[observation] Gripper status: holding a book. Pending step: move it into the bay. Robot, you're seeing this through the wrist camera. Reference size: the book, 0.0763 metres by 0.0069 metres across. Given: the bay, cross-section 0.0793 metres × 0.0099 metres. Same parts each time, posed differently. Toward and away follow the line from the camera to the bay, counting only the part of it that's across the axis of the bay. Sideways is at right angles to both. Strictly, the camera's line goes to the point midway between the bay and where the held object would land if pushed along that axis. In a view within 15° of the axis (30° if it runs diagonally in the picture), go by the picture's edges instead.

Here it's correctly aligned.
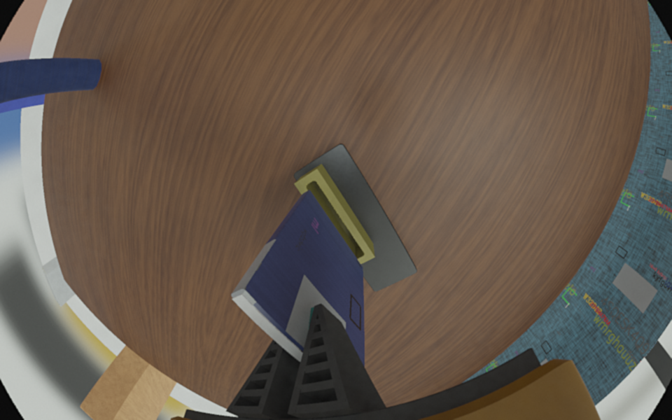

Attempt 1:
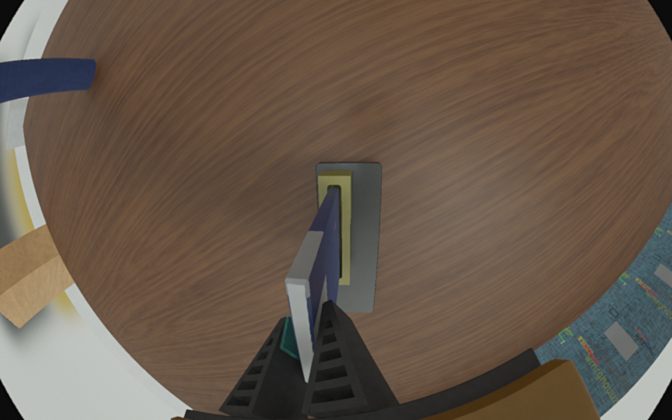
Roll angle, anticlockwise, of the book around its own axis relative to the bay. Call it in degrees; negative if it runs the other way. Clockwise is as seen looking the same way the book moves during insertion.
0
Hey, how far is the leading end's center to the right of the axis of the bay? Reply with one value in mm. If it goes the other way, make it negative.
-0.3
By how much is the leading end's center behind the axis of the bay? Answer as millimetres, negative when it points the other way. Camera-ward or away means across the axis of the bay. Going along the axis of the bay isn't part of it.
+0.5
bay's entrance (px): [335, 236]
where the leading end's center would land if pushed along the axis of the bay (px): [334, 236]

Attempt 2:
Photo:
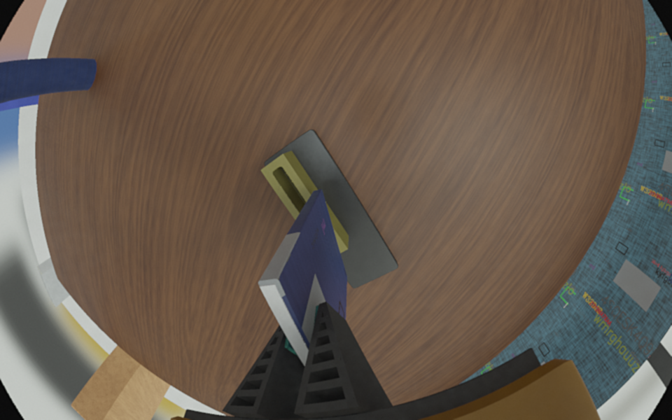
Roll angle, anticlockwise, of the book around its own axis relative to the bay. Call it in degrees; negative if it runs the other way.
-18
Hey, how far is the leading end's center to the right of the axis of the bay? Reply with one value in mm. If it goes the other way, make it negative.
+26.1
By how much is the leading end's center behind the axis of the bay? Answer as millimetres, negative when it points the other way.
+8.6
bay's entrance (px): [304, 210]
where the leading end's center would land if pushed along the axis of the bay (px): [332, 231]

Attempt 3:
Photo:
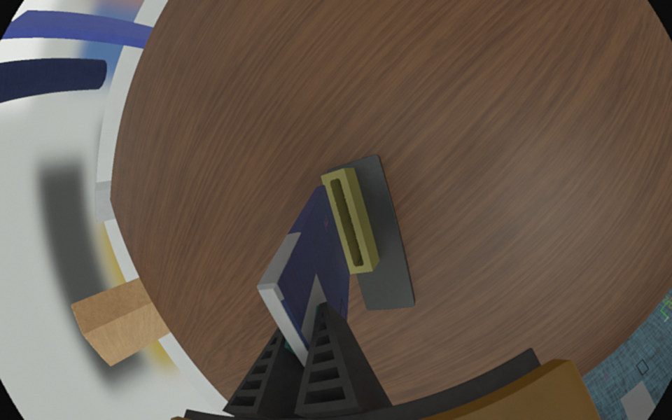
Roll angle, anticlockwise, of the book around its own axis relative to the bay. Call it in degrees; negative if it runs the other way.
-5
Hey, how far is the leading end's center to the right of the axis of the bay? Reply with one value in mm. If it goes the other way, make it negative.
+0.1
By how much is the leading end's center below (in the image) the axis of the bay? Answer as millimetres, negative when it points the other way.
+0.6
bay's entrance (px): [347, 223]
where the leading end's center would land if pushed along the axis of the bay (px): [347, 224]

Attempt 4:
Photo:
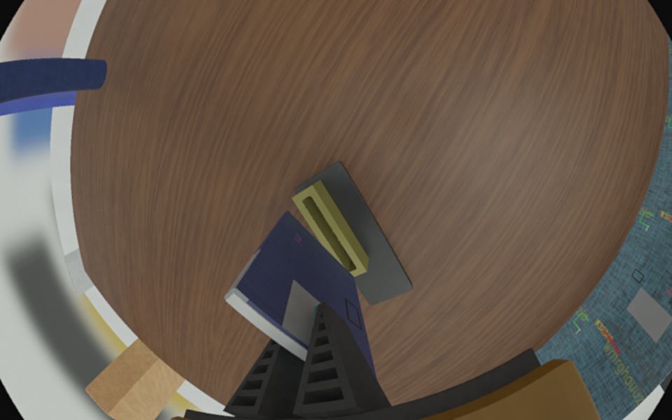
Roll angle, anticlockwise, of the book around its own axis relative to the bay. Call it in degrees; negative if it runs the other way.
+10
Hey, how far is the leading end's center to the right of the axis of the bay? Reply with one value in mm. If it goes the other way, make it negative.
-3.0
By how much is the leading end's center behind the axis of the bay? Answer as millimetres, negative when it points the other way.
0.0
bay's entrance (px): [330, 236]
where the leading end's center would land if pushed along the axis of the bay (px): [327, 234]

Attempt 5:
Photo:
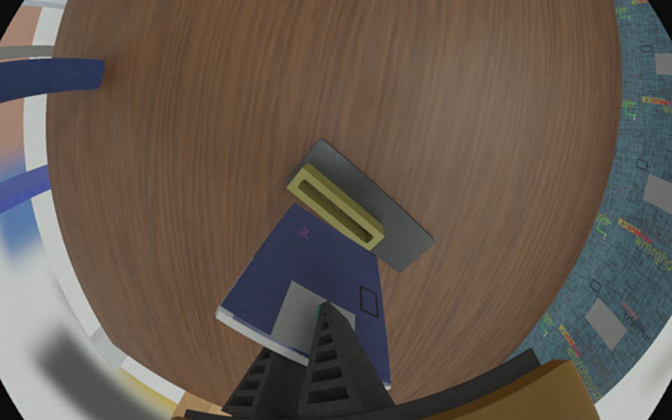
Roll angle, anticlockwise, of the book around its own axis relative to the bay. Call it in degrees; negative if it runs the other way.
+6
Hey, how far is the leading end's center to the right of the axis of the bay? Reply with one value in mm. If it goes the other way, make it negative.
+1.9
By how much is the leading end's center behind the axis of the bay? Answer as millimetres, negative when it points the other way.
+6.1
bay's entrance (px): [336, 212]
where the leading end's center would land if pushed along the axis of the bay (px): [337, 219]
